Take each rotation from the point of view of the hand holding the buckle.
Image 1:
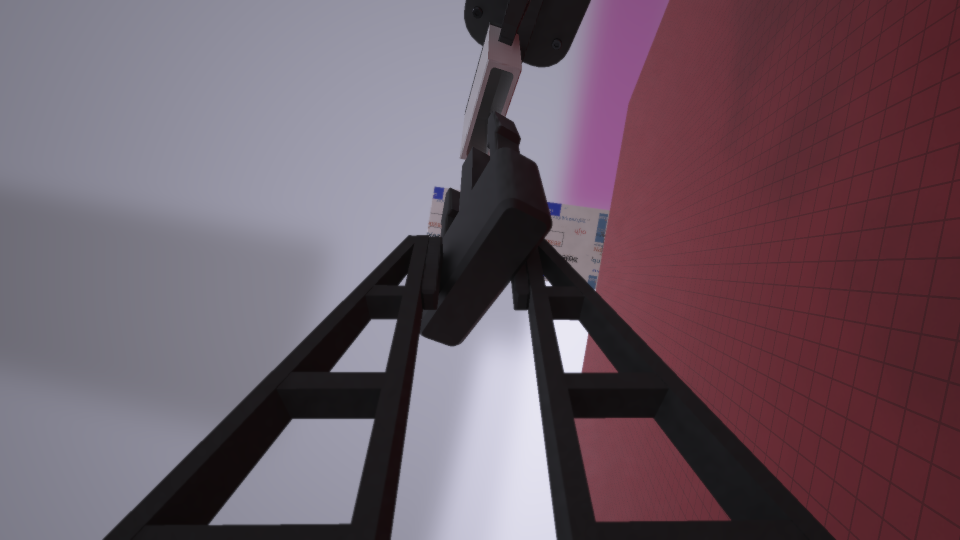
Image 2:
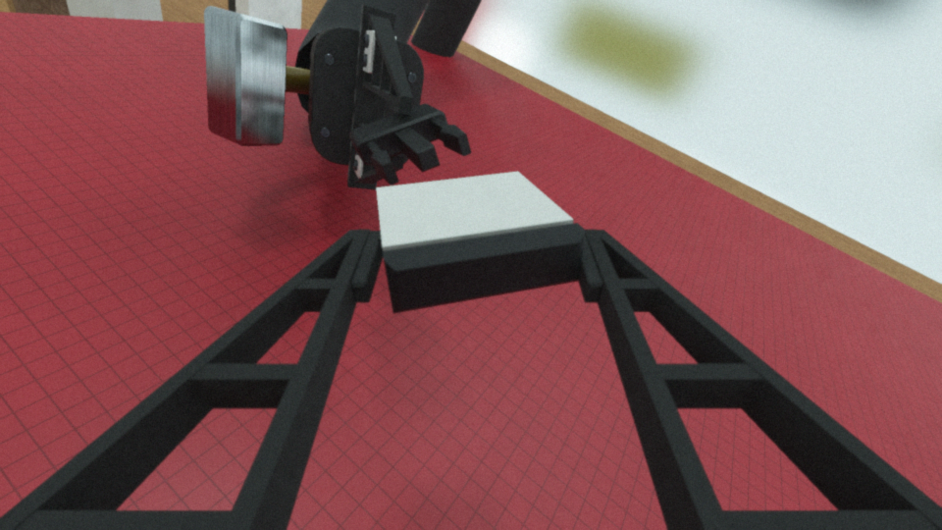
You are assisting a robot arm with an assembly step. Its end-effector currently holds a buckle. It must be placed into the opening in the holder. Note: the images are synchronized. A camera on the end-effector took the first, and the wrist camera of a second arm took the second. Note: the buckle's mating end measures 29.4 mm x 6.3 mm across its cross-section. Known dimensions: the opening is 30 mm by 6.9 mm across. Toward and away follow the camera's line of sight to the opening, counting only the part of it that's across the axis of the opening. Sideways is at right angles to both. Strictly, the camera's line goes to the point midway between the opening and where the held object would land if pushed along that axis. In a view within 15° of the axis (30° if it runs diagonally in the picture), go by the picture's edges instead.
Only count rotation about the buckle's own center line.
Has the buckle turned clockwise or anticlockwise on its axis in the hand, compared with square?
Clockwise
